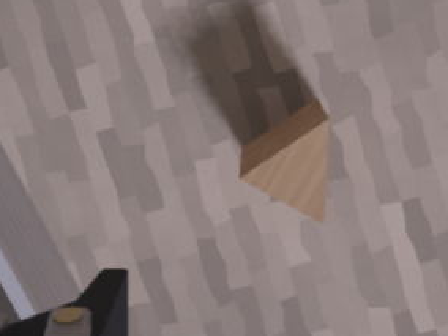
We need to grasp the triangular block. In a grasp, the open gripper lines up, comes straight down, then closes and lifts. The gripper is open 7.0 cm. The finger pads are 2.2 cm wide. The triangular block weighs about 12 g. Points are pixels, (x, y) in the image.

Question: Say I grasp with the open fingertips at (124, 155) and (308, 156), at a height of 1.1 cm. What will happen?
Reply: A finger hits the triangular block on the way in.
